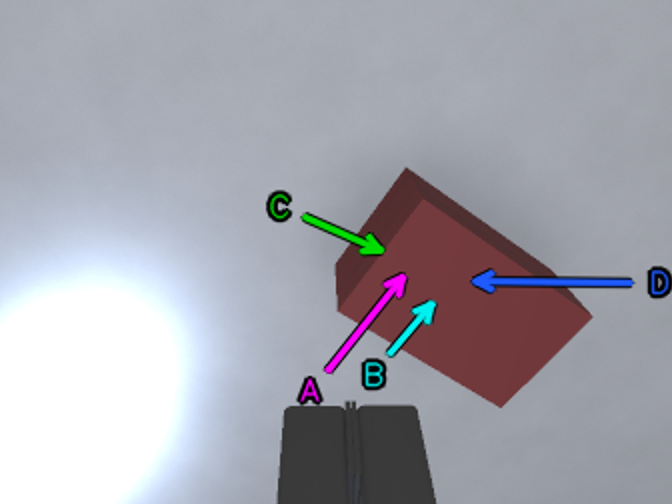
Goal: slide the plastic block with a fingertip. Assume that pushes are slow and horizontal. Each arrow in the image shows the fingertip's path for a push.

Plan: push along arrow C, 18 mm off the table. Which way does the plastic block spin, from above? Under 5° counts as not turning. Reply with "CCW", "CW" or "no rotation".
no rotation
